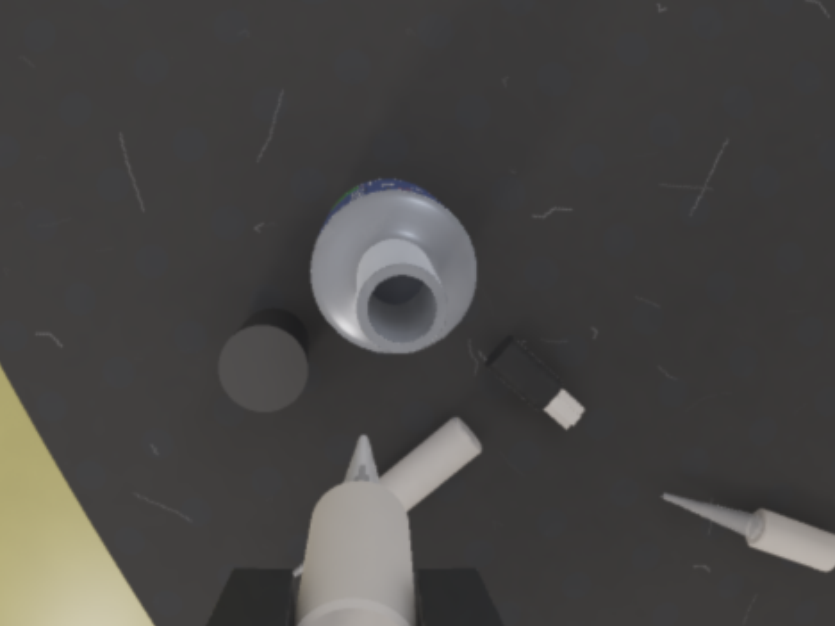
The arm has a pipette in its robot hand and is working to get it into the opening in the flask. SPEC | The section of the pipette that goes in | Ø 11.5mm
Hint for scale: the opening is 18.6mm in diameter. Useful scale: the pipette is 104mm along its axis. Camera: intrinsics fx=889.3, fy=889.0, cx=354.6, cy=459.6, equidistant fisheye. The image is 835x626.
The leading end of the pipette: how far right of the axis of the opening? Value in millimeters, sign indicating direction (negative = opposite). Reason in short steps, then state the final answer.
Leading end at [363, 439], opening at [402, 309]
Gap along the axis ≈ 20.4 mm
Pushed straight in, it lands at [363, 414]
Its miss has a component of 37.6 px left
Scale that way ≈ 3.71 px/mm
Offset = 37.6 / 3.71 = 10.1 mm
Final answer: -10.1

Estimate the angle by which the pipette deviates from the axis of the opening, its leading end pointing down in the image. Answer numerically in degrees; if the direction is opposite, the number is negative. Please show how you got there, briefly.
Leading end at [363, 439]
50 mm back along its center line: [360, 516]
If it were straight, that would be at [363, 523]
The difference has a component of 7.4 px up in the image
At about 4.52 px/mm, that's 7.4 / 4.52 = 1.6 mm
Its rear end leans asin(1.6 / 50) = 2° that way, so its leading end points down in the image
Final answer: +2

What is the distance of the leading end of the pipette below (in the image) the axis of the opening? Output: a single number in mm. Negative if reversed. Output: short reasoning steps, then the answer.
Leading end at [363, 439], opening at [402, 309]
Gap along the axis ≈ 20.4 mm
Pushed straight in, it lands at [363, 414]
Its miss has a component of 106.0 px down in the image
Scale that way ≈ 3.58 px/mm
Offset = 106.0 / 3.58 = 29.6 mm
Final answer: +29.6

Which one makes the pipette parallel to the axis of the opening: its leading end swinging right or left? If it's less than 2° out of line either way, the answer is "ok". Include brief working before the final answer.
Leading end at [363, 439]
50 mm back along its center line: [360, 516]
If it were straight, that would be at [363, 523]
The difference has a component of 3.7 px left
At about 4.99 px/mm, that's 3.7 / 4.99 = 0.7 mm
Its rear end leans asin(0.7 / 50) = 1° that way, so its leading end points right
Final answer: ok
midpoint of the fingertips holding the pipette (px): [355, 615]
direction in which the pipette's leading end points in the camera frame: [0.02, -0.33, 0.94]
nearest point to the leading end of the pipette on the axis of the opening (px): [405, 325]
